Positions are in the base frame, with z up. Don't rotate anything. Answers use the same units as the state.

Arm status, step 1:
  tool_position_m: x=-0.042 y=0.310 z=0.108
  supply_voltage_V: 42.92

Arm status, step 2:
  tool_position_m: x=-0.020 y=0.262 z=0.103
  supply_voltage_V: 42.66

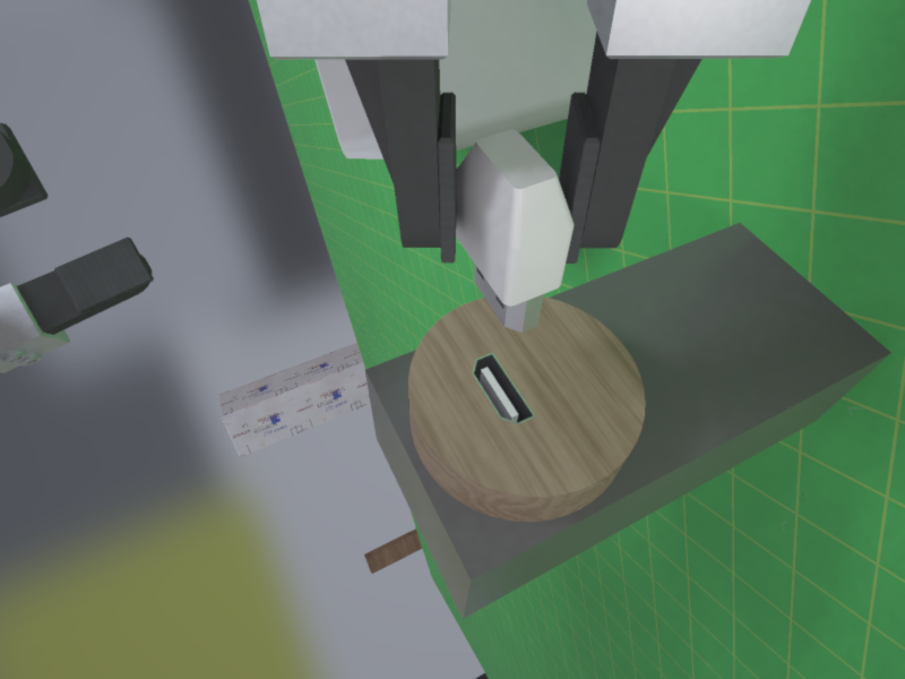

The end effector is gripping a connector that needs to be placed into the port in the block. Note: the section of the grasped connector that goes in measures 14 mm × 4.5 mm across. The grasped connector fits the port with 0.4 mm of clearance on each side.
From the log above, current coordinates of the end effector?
x=-0.020 y=0.262 z=0.103
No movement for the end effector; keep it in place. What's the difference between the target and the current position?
x=0.000 y=0.000 z=0.000
